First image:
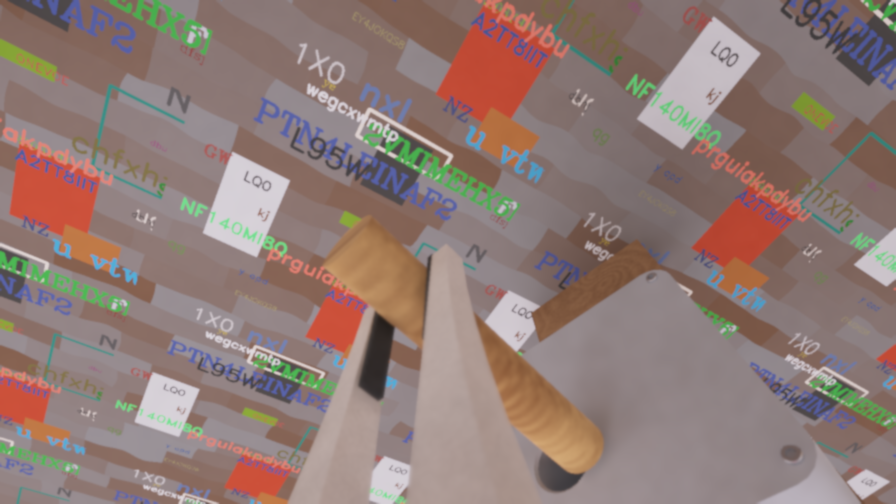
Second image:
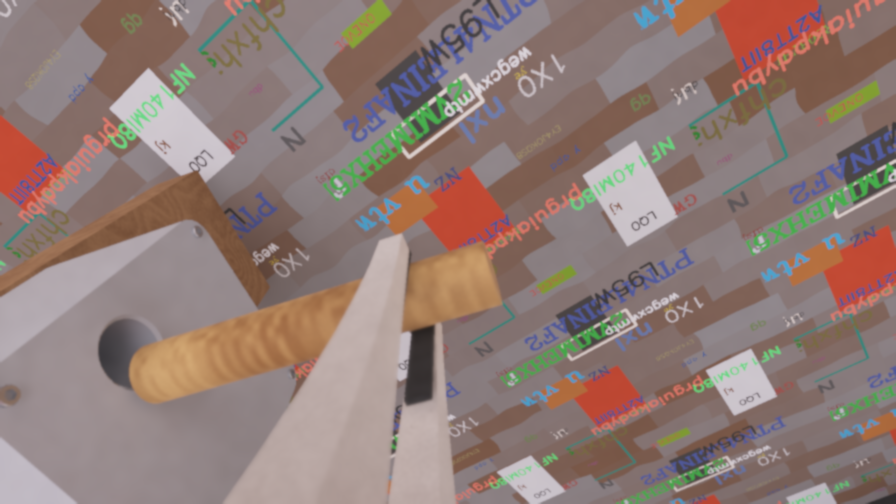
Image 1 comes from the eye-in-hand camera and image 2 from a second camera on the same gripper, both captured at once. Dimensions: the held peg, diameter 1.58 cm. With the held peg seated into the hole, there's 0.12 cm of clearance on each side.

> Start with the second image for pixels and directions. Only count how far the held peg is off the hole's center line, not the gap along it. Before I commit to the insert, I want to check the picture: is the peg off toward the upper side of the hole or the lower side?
It's off toward the lower side in the picture.
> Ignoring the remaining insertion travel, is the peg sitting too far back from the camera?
Yes.
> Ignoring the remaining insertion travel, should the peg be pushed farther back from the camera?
No.
